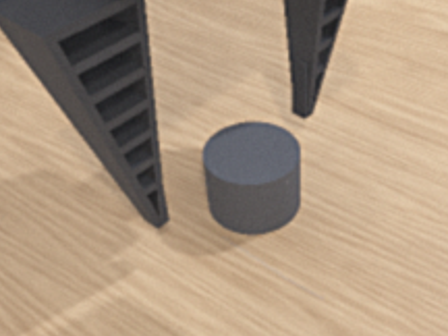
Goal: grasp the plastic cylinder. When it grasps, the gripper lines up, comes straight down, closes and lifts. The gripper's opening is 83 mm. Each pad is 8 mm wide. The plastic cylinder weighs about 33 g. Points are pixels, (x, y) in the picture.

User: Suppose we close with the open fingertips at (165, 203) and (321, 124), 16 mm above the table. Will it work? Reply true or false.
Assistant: true
